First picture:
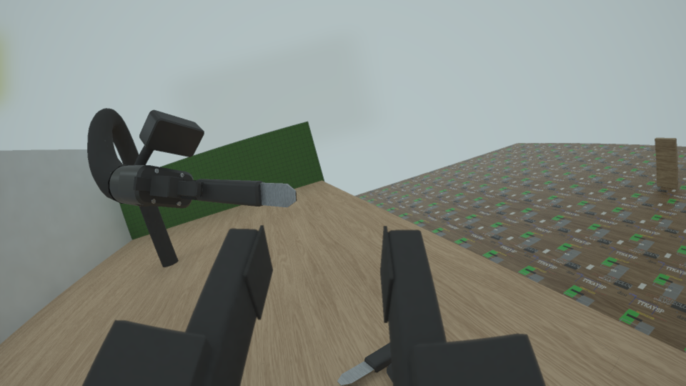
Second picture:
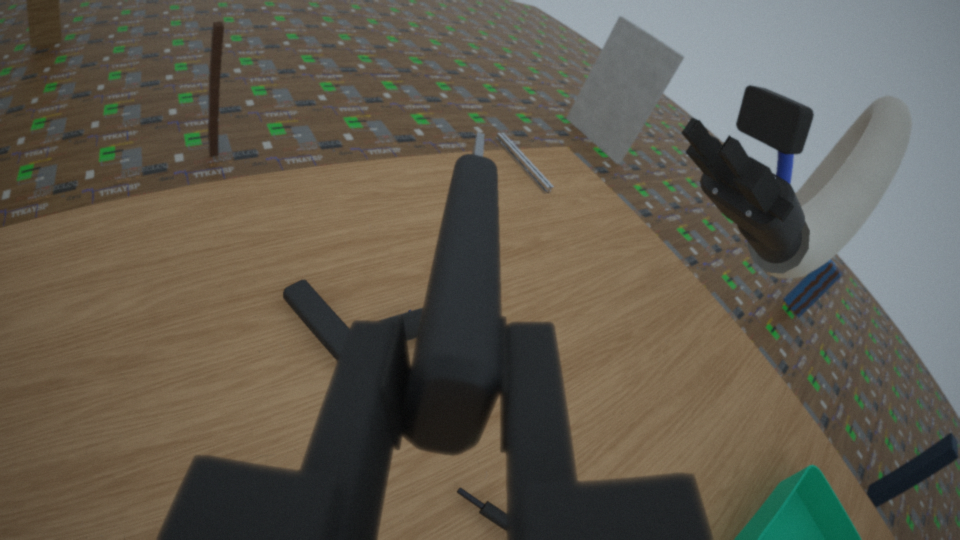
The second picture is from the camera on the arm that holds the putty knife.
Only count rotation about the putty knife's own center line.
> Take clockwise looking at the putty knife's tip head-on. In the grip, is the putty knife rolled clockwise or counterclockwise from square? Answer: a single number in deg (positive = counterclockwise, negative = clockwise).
15
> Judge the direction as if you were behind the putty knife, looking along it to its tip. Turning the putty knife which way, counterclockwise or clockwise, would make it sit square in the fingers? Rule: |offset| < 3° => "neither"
counterclockwise
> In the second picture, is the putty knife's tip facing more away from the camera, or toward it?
away
